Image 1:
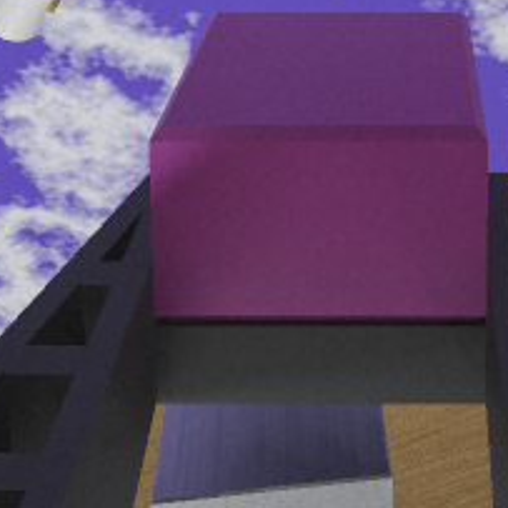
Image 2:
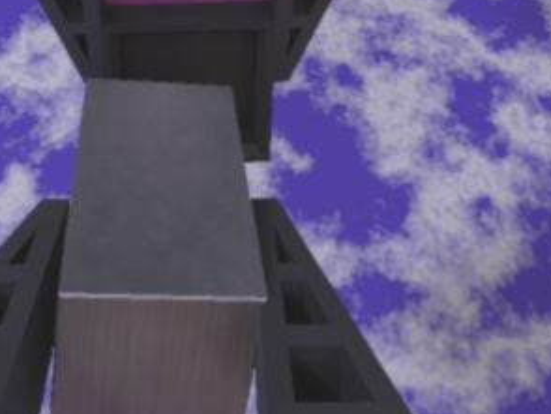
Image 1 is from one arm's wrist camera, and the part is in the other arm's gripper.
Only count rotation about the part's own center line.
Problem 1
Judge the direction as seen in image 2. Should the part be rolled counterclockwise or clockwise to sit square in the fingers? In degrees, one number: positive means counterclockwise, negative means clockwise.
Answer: +7
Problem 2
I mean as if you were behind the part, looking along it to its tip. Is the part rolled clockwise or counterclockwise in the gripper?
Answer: Clockwise
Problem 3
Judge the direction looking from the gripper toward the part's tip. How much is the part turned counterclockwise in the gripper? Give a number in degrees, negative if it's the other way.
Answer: -7
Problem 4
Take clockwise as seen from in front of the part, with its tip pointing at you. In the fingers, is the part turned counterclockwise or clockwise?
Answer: Counterclockwise
